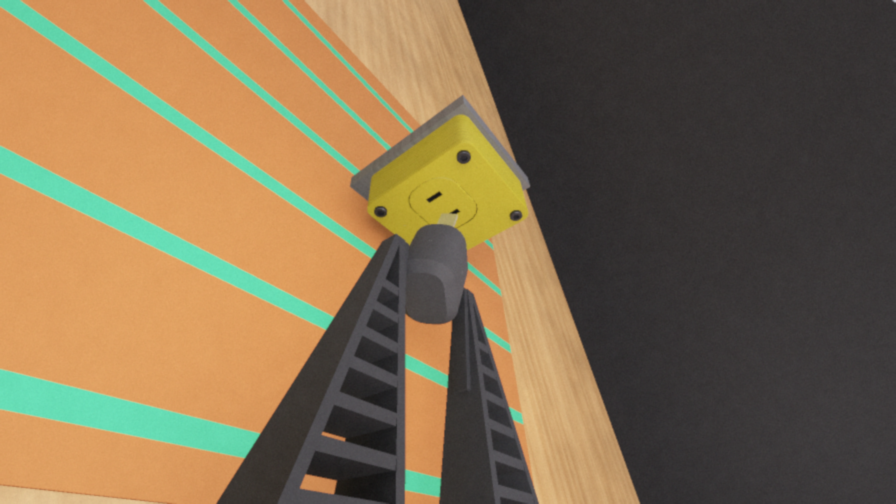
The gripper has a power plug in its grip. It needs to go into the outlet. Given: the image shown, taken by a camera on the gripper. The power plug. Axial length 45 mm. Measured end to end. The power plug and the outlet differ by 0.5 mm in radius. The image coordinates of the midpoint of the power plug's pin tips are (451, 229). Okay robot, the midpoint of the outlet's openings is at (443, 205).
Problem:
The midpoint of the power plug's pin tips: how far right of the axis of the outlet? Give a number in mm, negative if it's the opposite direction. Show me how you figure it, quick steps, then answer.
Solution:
Tip at (451, 229), outlet at (443, 205)
Gap along the axis ≈ 18.1 mm
Pushed straight in, it lands at (448, 199)
Its miss has a component of 6.0 px right
Scale that way ≈ 2.3 px/mm
Offset = 6.0 / 2.3 = 2.6 mm
Answer: 2.6

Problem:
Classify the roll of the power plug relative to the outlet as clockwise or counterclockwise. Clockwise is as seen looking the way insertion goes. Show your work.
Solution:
Across its tip, its midline runs from (443, 229) to (458, 229)
Matched to the outlet, that would run from (444, 232) to (457, 225)
So it's rolled about 31° clockwise
Answer: clockwise

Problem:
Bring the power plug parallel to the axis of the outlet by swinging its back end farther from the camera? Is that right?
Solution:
yes

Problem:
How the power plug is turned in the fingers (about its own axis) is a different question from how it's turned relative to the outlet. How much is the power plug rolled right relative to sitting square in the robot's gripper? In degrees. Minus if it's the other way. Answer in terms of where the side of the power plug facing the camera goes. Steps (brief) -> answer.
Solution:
Across its tip, its midline runs from (443, 229) to (458, 229)
Square in the fingers, that would run from (444, 232) to (457, 225)
So it's rolled about 31° right
Answer: 31

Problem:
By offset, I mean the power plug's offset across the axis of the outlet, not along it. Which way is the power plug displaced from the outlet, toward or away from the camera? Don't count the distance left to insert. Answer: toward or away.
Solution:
toward

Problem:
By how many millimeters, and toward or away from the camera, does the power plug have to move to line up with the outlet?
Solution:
3.3 mm away from the camera.

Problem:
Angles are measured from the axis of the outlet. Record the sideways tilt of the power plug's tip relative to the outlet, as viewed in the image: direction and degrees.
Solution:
Right, 13°

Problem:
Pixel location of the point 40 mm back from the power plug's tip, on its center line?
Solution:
(428, 289)

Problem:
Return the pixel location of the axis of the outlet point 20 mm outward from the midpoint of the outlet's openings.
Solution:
(445, 238)

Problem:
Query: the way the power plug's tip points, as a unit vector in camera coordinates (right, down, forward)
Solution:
[0.19, -0.52, 0.83]
